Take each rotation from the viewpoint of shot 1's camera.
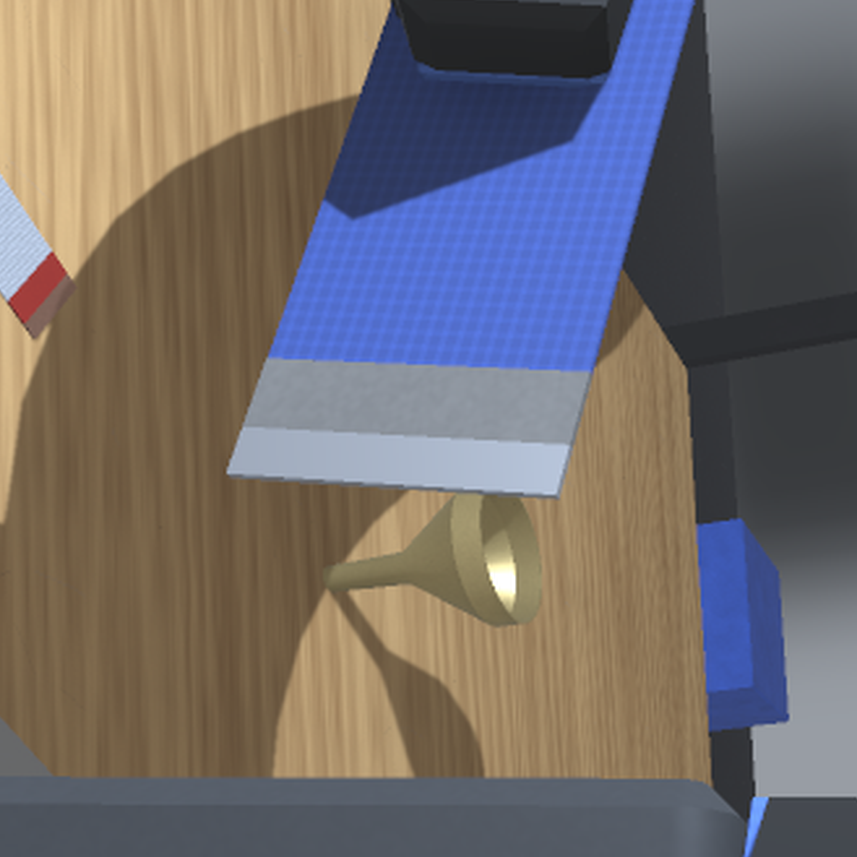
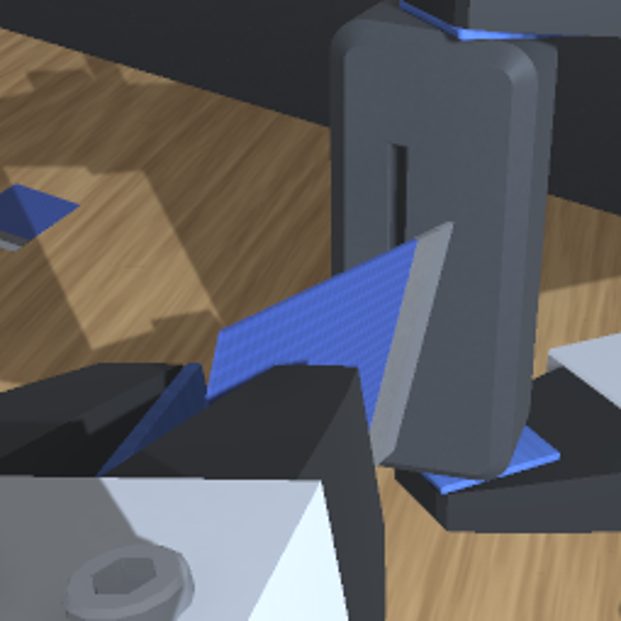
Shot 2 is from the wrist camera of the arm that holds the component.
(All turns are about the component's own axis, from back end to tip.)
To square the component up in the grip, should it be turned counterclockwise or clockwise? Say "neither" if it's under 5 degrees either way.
Clockwise
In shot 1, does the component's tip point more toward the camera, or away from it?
Toward
